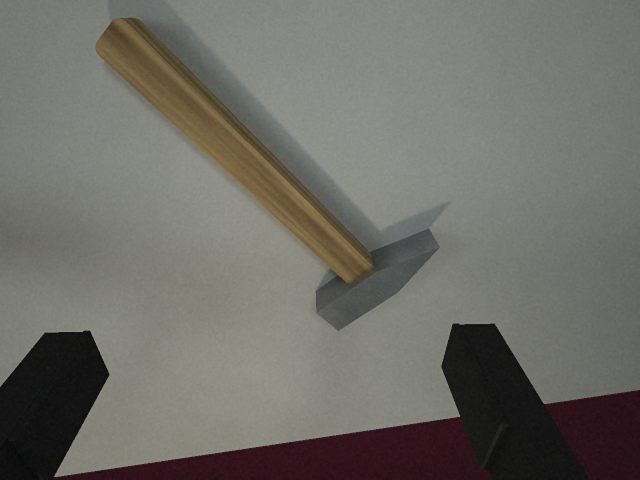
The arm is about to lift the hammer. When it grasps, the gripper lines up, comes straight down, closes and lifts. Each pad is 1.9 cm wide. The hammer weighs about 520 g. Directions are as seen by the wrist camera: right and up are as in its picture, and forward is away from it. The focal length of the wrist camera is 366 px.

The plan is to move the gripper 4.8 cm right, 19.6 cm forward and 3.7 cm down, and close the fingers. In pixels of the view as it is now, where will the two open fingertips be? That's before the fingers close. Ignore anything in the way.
(300, 324) and (422, 321)

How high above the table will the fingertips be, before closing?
1.7 cm

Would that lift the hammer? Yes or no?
No

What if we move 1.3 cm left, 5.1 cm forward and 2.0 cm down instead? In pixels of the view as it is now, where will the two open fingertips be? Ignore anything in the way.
(141, 363) and (376, 358)
